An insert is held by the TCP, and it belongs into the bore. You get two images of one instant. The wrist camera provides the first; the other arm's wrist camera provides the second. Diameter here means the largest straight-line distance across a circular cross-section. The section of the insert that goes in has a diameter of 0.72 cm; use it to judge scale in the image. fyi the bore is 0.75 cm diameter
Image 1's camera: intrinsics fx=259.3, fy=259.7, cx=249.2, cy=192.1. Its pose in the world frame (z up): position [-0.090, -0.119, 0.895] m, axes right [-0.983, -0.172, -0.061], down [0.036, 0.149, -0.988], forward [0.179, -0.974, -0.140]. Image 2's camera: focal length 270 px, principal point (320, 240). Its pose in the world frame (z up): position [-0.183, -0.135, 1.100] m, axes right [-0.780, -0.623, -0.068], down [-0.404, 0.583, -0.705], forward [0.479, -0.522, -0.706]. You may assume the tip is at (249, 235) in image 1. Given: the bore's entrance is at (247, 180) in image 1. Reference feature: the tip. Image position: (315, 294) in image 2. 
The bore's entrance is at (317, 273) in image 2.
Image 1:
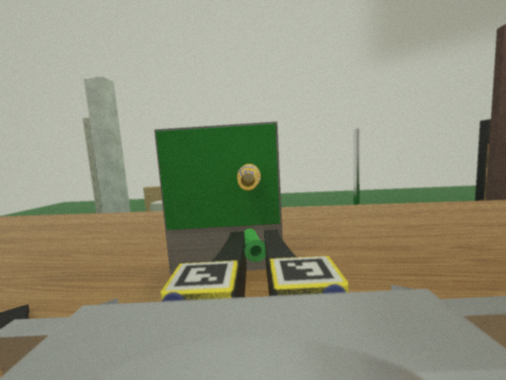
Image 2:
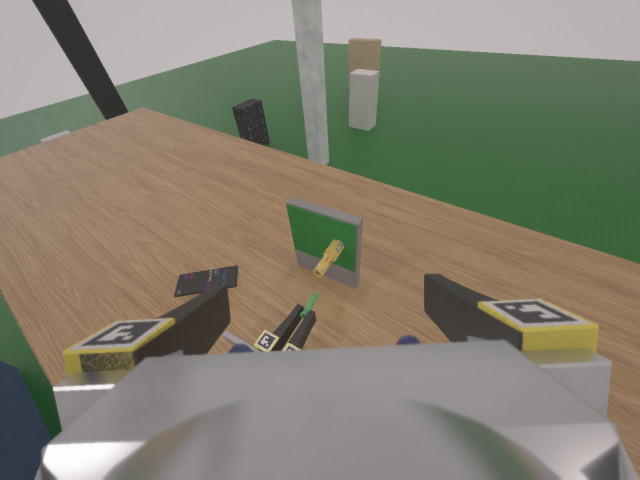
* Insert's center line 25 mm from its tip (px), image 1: (254, 248)
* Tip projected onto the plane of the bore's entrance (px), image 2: (319, 289)
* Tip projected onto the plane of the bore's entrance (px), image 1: (249, 231)
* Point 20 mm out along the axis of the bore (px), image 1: (247, 184)
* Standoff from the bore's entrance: 7 mm
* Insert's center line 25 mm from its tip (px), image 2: (305, 313)
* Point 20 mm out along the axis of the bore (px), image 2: (307, 288)
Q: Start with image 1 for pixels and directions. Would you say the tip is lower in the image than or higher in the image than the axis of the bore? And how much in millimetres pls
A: Lower, 29 mm
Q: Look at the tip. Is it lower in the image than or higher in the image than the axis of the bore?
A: Lower
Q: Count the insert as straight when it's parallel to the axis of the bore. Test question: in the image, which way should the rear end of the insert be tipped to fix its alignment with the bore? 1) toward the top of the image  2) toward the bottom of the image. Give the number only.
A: 2
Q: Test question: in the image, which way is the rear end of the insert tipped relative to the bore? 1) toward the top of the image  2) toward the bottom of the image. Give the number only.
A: 1
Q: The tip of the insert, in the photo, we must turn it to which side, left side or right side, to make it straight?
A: right
